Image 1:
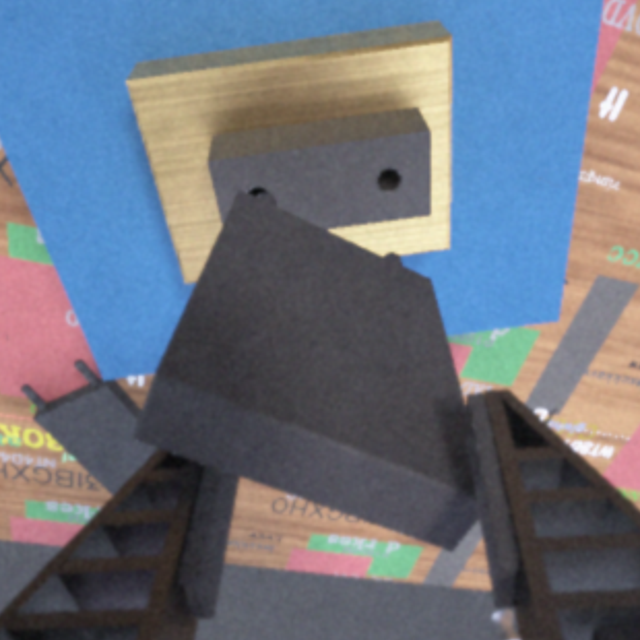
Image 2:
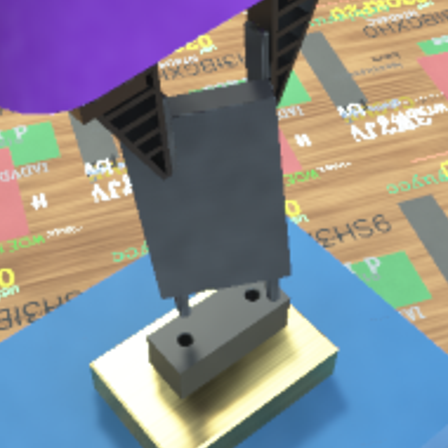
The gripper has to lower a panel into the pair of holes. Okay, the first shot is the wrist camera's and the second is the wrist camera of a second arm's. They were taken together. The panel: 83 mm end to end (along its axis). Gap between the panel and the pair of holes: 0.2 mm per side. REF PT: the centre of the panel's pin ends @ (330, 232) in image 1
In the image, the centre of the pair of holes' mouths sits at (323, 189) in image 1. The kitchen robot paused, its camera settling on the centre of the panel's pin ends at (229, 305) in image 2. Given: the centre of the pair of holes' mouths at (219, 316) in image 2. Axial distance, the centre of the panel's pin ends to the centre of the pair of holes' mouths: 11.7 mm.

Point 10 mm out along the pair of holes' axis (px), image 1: (326, 208)
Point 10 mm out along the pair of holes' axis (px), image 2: (219, 299)
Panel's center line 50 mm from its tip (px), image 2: (209, 195)
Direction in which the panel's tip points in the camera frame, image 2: [0.15, 0.68, 0.72]
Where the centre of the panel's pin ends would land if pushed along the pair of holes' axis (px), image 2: (228, 325)
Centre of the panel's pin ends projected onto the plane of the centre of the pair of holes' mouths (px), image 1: (327, 210)
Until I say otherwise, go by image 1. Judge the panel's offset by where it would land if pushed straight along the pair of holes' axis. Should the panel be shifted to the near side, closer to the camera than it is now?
Yes
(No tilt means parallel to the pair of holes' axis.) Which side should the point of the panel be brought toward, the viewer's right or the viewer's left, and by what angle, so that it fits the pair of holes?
The viewer's left, 4°
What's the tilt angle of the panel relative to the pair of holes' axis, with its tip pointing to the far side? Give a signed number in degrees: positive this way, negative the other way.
7
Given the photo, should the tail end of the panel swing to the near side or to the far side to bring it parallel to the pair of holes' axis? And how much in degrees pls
Far side, 7 deg
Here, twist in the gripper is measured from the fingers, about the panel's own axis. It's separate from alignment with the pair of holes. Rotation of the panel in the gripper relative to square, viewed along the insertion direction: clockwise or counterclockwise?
Clockwise
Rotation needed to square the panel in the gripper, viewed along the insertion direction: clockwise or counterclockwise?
Counterclockwise
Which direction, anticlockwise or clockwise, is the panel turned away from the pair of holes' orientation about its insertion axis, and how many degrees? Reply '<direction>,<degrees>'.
clockwise,31
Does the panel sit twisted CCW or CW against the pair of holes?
It sits twisted 31° CW.
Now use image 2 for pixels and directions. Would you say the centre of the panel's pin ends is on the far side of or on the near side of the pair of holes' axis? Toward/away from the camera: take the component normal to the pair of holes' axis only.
Near side
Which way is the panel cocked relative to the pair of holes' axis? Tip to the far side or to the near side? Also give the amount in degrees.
Near side, 3 deg
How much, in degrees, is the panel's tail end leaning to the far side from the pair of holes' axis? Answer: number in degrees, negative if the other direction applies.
3
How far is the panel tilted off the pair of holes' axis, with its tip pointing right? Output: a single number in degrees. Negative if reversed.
7
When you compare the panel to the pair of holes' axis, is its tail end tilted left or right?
Left
